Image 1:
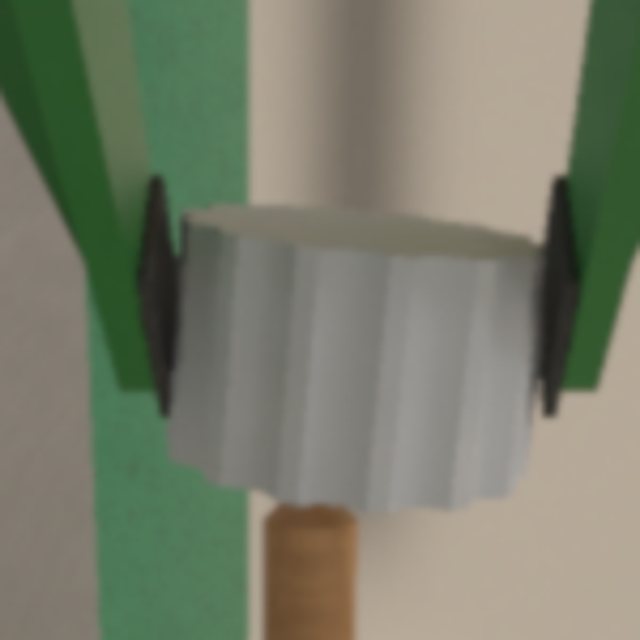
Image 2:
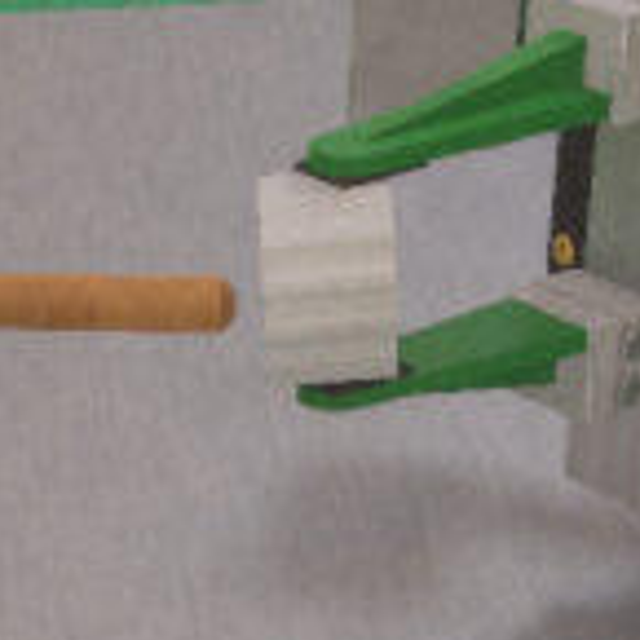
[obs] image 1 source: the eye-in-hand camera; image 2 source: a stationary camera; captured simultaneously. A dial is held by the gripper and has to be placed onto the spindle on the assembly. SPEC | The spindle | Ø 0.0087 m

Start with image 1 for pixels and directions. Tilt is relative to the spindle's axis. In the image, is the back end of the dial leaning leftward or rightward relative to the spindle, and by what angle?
Rightward, 4°
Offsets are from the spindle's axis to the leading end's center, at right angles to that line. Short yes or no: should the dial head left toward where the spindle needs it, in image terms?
Yes
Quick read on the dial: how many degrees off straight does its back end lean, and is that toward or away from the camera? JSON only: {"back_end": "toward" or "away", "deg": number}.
{"back_end": "toward", "deg": 6}
